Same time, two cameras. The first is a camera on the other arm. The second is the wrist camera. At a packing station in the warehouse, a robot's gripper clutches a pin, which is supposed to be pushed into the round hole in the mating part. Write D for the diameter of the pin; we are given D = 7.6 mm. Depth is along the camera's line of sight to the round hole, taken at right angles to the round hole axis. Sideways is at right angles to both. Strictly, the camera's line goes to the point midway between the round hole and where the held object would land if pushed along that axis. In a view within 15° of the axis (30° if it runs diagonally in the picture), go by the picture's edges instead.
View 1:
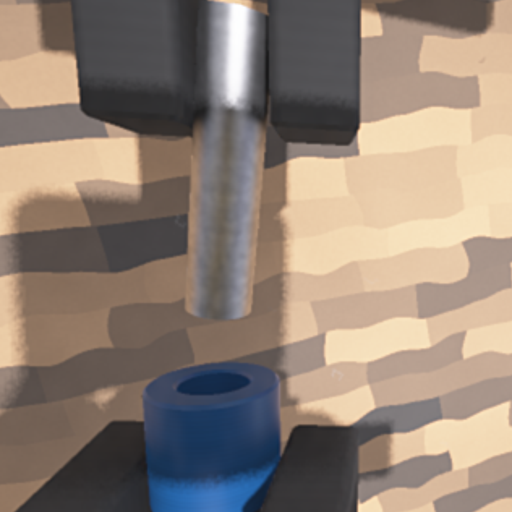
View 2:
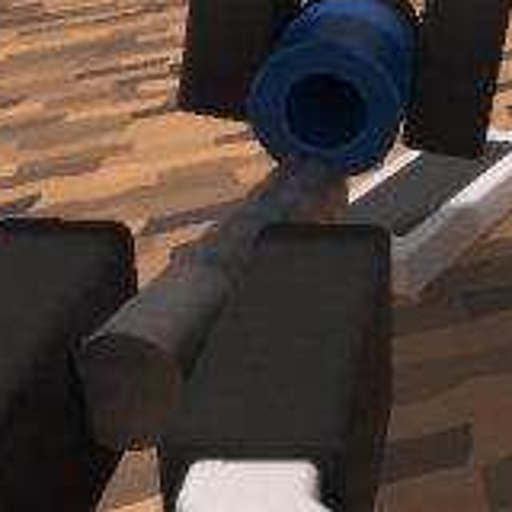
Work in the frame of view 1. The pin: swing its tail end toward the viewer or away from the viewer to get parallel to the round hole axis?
away

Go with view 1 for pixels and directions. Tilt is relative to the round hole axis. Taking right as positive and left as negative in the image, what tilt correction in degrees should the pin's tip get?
5.2°

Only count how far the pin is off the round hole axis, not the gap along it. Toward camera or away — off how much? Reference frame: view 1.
4.0 mm away from the camera.
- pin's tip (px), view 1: (218, 308)
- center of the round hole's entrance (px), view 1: (214, 381)
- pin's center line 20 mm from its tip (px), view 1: (229, 142)
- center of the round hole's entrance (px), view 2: (324, 114)
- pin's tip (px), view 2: (308, 191)
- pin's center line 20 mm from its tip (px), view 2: (218, 289)
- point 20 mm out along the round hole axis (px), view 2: (277, 219)
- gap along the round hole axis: 8.0 mm
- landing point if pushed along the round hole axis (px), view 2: (325, 151)
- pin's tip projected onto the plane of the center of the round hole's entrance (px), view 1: (221, 369)

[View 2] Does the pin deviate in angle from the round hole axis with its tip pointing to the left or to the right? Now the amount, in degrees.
9.5° right

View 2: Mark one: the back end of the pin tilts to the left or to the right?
left

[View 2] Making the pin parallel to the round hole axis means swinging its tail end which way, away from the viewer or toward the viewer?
away

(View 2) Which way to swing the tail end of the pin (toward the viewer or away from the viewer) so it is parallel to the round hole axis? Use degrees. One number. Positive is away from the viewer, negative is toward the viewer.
+5.0
